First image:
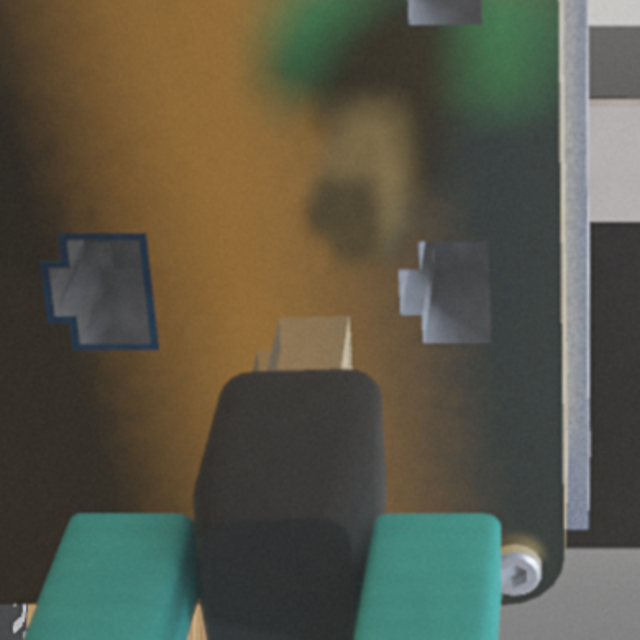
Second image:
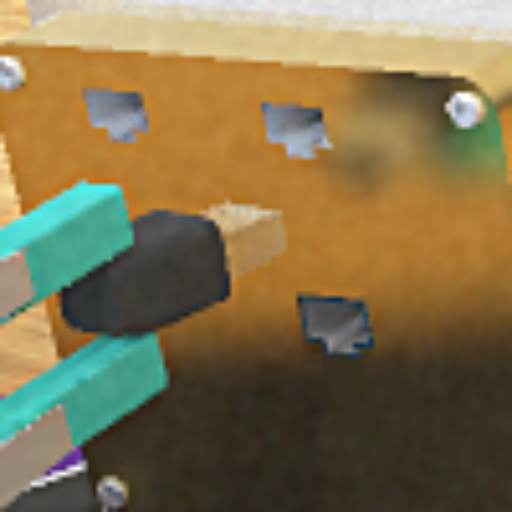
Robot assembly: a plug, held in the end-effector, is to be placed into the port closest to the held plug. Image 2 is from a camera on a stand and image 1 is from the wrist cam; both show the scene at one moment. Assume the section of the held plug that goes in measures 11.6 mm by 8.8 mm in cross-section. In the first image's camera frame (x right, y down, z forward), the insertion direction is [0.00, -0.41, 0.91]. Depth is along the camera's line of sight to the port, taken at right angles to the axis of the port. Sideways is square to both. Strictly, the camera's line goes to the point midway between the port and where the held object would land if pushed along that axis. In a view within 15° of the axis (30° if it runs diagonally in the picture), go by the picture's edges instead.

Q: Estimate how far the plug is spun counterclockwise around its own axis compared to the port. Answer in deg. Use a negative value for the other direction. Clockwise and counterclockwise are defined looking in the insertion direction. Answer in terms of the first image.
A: 0

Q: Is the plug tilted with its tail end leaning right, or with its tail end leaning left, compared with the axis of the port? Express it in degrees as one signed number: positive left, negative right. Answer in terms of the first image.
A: -2

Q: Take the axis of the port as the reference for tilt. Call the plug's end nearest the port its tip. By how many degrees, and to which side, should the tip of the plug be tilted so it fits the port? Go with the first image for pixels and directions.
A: 2° to the right

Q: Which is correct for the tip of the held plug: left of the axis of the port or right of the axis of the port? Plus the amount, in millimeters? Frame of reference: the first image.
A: left, 12.0 mm

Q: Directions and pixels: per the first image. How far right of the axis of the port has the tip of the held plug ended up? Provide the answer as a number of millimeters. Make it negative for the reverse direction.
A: -12.0

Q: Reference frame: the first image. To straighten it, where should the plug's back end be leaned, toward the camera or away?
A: It should be leaned away from the camera.

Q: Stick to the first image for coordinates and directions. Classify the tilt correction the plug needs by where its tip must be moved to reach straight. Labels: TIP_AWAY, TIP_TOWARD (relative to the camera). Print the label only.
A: TIP_TOWARD

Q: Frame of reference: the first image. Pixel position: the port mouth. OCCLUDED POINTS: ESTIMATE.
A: [455, 292]

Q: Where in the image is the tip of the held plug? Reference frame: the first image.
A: [317, 371]

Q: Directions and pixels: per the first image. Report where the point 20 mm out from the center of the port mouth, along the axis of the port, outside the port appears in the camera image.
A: [440, 406]

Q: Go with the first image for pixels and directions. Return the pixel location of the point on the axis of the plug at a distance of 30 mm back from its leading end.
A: [288, 538]

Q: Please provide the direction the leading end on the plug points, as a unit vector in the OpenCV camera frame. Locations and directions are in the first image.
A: [-0.06, -0.30, 0.95]

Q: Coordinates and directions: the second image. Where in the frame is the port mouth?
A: [294, 125]

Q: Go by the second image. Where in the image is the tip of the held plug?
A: [258, 225]

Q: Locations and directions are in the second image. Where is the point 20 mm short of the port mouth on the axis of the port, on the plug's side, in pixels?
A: [222, 168]

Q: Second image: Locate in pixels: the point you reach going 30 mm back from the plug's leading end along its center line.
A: [124, 283]

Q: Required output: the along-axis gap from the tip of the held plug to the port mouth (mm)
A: 14.4 mm

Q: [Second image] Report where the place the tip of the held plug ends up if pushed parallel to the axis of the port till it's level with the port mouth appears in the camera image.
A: [308, 193]

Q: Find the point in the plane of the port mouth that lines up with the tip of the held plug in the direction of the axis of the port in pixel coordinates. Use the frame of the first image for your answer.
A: [336, 292]
